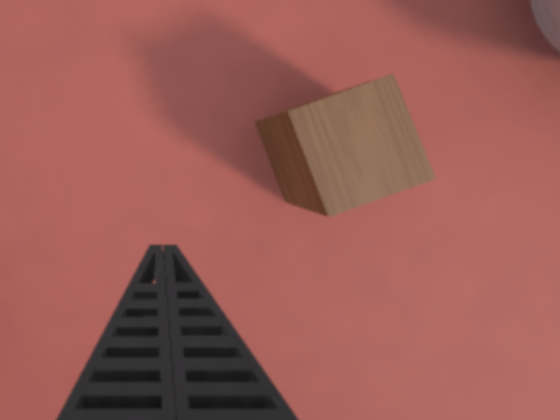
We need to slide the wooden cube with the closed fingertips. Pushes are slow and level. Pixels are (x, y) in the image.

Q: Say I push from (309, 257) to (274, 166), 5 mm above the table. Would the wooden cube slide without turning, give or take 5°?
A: No
